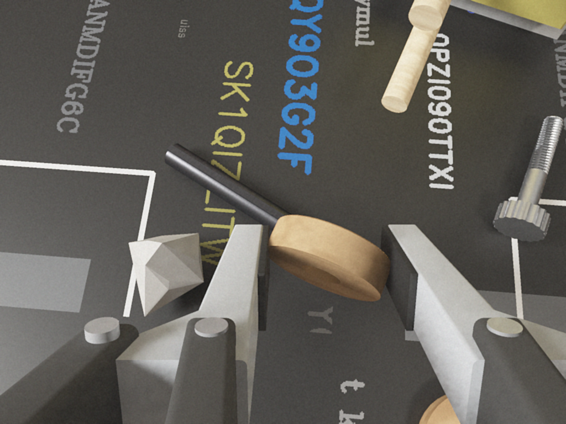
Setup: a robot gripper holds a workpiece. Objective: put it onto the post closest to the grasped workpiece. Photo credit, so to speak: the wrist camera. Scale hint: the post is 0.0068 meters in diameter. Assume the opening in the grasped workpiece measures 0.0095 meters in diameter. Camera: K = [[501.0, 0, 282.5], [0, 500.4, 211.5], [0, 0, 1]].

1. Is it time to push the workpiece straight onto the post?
Yes. It's lined up and straight, so guide it straight on.

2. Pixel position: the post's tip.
(394, 104)

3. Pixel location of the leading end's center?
(333, 244)

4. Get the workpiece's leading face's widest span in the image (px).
123 px

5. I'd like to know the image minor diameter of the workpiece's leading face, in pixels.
35 px

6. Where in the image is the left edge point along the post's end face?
(381, 99)

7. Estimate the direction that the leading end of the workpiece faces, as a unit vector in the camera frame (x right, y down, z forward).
[0.40, -0.86, 0.31]

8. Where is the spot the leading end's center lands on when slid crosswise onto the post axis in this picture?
(334, 245)

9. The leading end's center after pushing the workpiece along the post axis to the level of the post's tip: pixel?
(393, 102)
